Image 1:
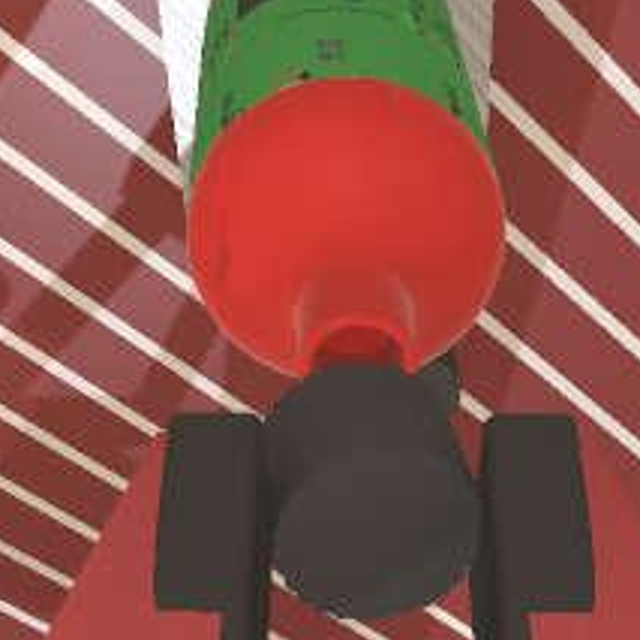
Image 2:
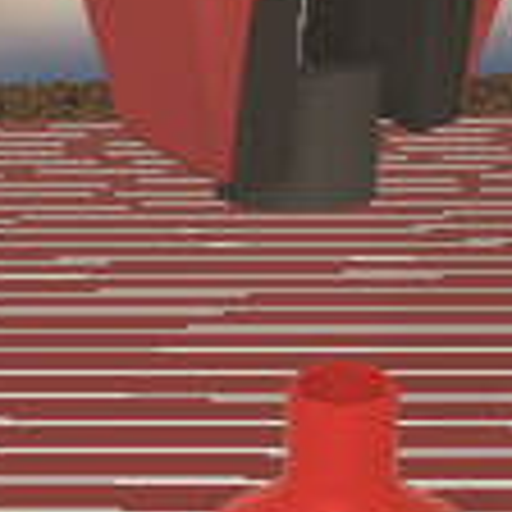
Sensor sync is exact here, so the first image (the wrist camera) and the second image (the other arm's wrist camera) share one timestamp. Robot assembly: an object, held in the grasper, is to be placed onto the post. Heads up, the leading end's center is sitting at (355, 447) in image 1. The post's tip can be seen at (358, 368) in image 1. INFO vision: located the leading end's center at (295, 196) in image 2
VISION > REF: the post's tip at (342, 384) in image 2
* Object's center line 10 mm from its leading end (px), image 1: (372, 511)
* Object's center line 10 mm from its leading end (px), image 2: (296, 105)
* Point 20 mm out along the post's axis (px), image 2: (344, 220)
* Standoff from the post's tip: 21.7 mm
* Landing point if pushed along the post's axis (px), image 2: (296, 371)
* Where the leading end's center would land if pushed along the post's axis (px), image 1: (344, 318)
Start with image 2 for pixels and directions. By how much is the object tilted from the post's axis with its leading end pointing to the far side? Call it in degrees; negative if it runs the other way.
-7
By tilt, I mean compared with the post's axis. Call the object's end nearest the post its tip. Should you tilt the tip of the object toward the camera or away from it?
away
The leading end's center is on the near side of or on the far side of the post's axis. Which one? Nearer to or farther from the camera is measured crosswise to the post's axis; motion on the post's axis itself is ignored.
Far side
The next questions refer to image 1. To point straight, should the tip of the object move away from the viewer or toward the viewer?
toward
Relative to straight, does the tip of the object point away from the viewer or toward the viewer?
away
